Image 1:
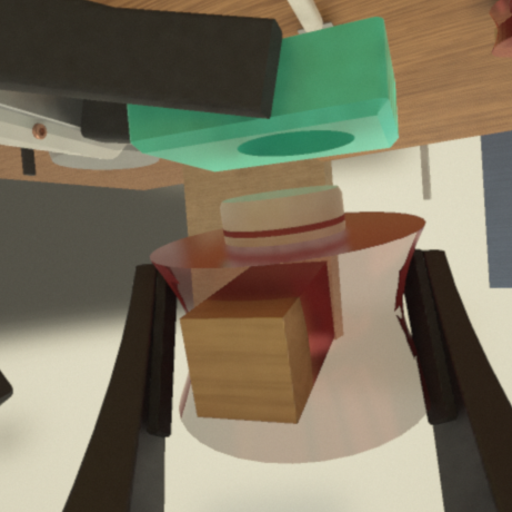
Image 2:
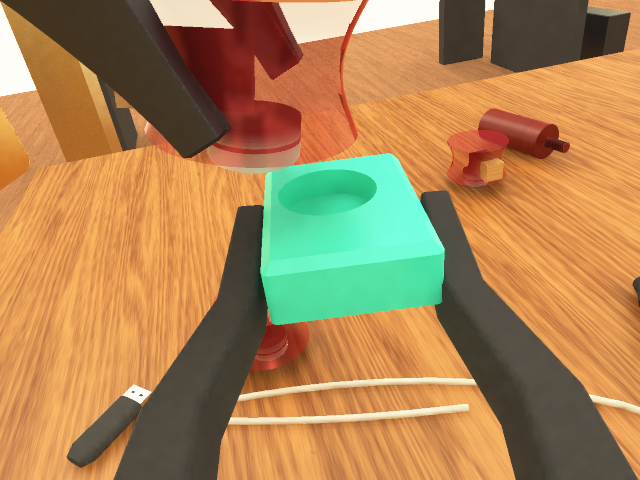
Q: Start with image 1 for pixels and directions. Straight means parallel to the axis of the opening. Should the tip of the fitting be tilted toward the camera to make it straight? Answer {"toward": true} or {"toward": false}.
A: {"toward": false}
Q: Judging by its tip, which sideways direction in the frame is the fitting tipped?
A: Left
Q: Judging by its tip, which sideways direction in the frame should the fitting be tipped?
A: Right
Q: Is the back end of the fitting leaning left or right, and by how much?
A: Right, 3°
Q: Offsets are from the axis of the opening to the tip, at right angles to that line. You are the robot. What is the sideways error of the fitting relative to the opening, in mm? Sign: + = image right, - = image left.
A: -3.9 mm
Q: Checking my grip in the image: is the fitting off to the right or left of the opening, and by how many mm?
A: Left, 3.9 mm
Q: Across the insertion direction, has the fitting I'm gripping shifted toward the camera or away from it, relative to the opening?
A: It has shifted toward the camera.
